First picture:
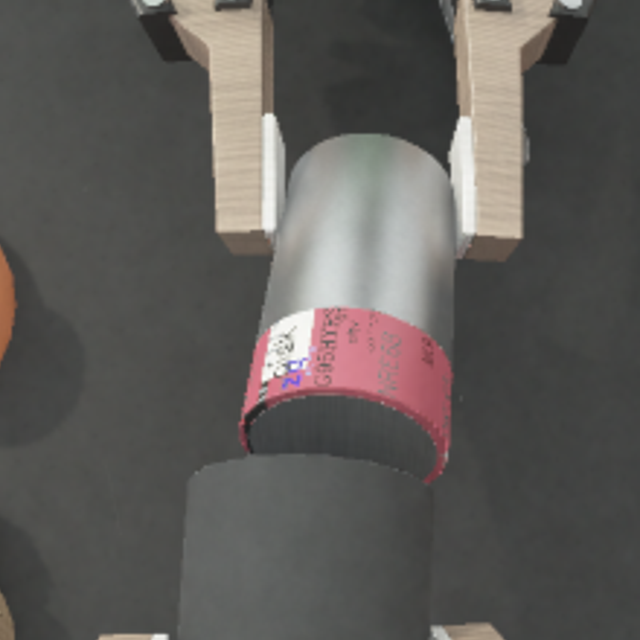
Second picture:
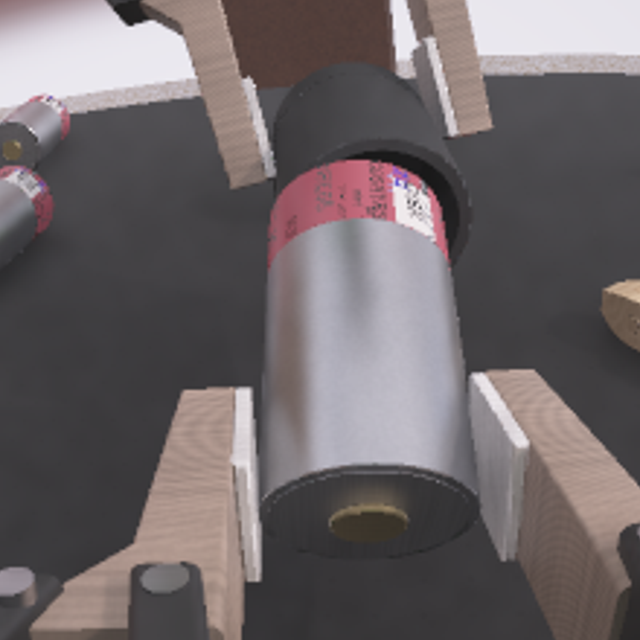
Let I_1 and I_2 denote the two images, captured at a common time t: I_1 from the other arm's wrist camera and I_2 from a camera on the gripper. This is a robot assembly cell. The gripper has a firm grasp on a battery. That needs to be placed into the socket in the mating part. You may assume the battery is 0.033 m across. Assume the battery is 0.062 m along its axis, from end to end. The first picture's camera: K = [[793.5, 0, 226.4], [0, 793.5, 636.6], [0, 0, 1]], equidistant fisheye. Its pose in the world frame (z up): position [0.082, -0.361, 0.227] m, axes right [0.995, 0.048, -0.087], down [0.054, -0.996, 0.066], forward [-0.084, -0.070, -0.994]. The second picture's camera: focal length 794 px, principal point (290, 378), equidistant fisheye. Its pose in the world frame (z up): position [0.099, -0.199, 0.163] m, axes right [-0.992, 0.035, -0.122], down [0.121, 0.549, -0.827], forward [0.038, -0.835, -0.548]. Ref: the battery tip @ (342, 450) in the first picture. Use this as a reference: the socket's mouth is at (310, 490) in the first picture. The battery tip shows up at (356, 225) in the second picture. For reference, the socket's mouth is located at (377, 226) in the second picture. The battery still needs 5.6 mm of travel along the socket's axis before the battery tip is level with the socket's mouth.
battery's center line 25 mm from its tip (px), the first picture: (357, 329)
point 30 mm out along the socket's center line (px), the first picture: (316, 322)
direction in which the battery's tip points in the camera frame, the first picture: [-0.17, 0.94, -0.29]
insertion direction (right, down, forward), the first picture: [-0.06, 1.00, -0.06]
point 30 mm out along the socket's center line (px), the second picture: (402, 315)
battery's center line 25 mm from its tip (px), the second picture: (361, 326)
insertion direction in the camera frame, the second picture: [-0.05, -0.66, 0.75]
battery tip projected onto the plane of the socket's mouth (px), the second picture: (352, 210)
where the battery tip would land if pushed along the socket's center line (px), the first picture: (341, 484)
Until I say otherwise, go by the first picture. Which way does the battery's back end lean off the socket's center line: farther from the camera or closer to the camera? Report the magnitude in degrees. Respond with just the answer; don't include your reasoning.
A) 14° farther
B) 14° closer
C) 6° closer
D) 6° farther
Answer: A
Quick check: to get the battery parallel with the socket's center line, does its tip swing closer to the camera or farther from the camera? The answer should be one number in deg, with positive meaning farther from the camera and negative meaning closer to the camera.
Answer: +14
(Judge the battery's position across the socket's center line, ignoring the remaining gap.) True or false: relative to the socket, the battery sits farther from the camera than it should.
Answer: False
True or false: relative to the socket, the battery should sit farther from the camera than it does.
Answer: True
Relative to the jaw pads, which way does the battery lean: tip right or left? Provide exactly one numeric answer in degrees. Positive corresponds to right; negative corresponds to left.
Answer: -4
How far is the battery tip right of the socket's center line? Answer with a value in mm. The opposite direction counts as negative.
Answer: +4.9
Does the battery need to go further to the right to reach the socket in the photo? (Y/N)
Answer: N
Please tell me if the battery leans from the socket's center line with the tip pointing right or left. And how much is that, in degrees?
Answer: 5° left
